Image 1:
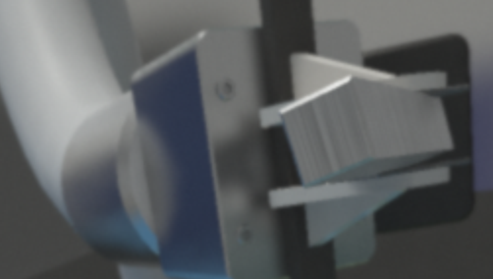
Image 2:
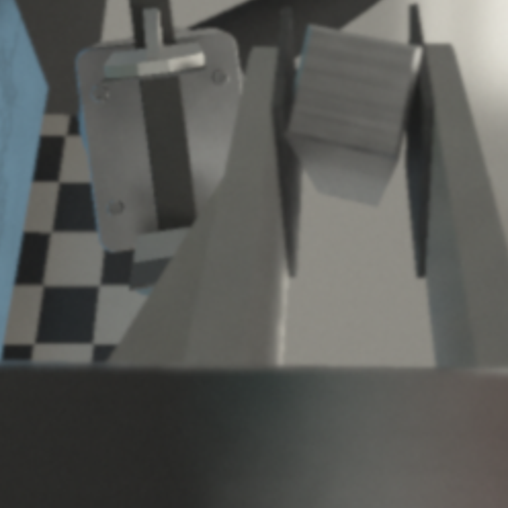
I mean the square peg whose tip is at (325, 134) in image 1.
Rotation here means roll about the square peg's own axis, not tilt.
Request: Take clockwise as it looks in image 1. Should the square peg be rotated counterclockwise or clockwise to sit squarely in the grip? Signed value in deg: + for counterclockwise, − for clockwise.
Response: -13
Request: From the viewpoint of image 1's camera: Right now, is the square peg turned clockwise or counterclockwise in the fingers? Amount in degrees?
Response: 13° counterclockwise
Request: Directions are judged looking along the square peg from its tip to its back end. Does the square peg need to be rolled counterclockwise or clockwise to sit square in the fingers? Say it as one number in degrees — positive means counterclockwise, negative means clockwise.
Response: -13
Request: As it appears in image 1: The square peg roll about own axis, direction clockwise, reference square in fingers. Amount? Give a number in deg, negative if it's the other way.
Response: -13
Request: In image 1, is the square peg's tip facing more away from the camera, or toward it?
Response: toward
